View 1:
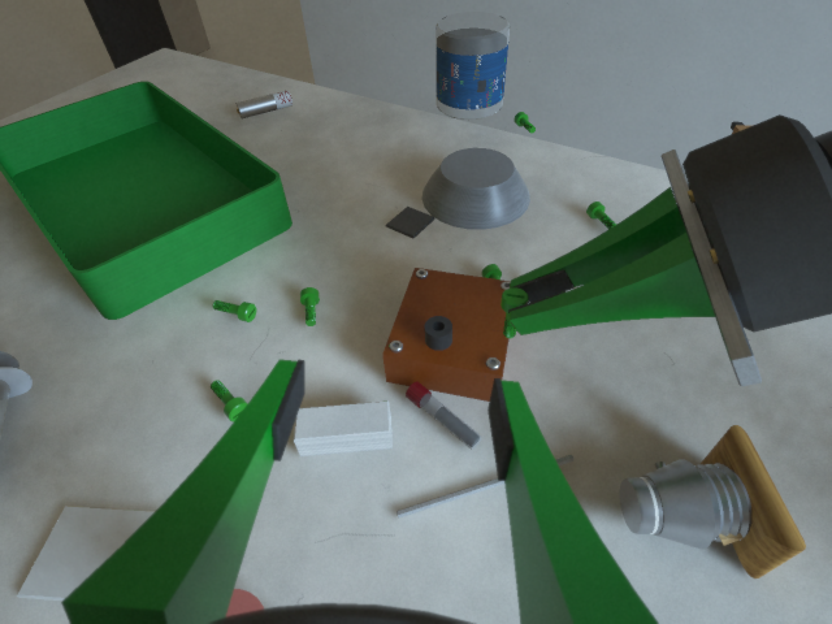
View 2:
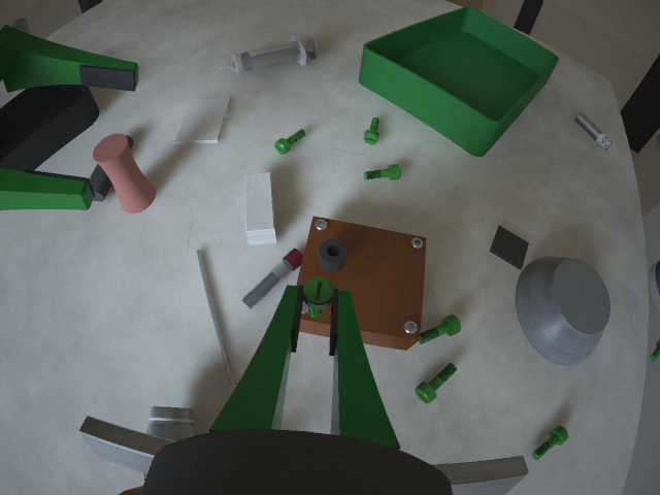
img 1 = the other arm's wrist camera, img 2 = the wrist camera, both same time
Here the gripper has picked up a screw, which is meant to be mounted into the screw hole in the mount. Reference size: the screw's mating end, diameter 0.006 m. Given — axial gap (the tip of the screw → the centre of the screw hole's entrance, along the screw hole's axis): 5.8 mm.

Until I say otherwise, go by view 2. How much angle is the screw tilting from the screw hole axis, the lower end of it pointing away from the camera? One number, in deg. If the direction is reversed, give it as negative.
0.0
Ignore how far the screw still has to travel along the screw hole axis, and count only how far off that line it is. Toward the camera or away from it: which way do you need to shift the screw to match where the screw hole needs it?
Away
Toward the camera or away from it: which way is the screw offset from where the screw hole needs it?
Toward
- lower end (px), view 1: [509, 333]
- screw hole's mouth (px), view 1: [438, 326]
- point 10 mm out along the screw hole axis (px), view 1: [438, 312]
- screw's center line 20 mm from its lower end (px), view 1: [514, 303]
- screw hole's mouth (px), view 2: [333, 250]
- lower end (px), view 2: [315, 311]
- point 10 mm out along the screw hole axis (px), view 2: [334, 240]
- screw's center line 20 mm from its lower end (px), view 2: [317, 294]
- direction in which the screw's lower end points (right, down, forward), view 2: [-0.09, 0.48, 0.87]
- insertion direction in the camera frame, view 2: [-0.06, 0.48, 0.87]
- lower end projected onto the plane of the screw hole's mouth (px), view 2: [314, 315]
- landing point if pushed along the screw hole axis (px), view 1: [508, 341]
